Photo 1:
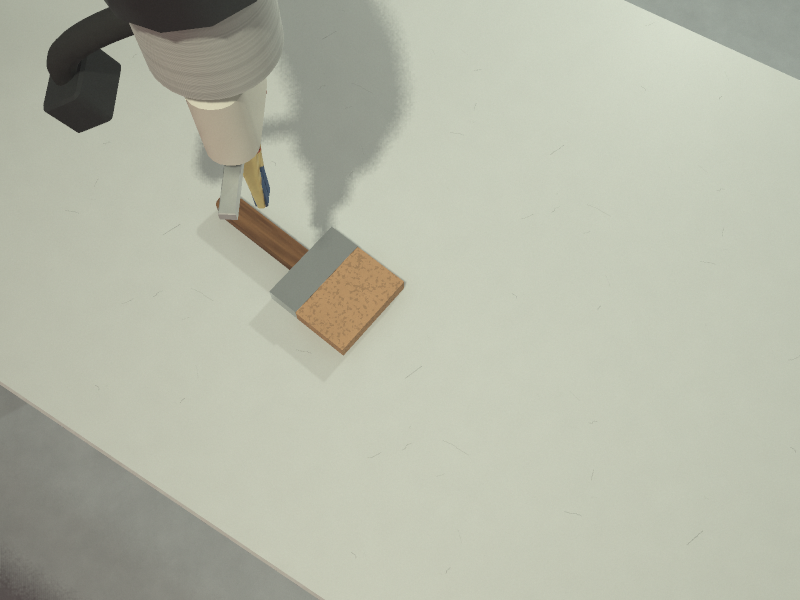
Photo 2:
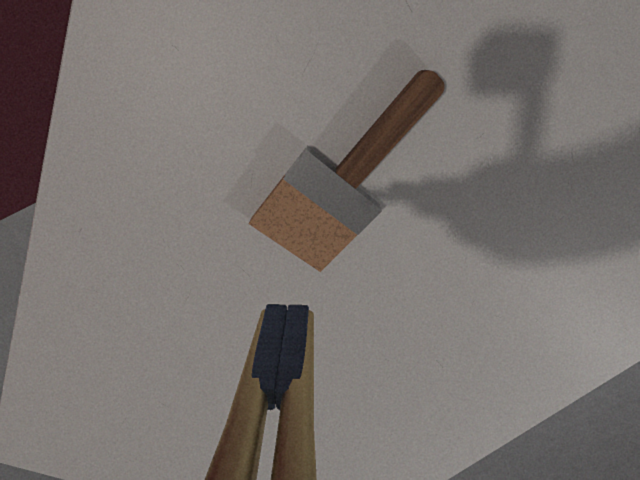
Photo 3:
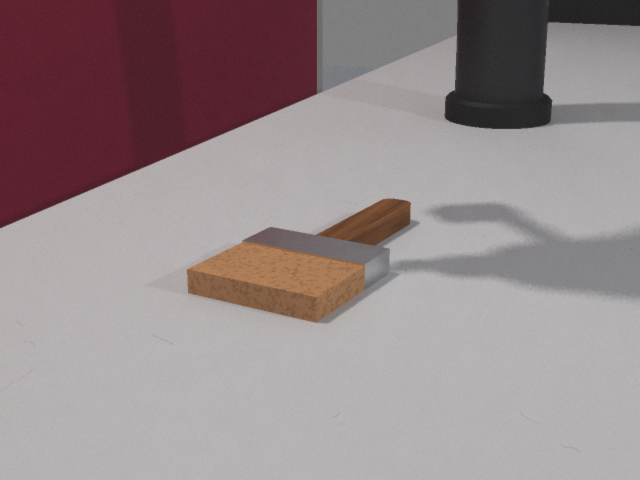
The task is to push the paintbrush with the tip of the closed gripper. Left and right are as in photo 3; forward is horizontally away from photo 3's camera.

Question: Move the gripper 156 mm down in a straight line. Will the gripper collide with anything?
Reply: Yes.
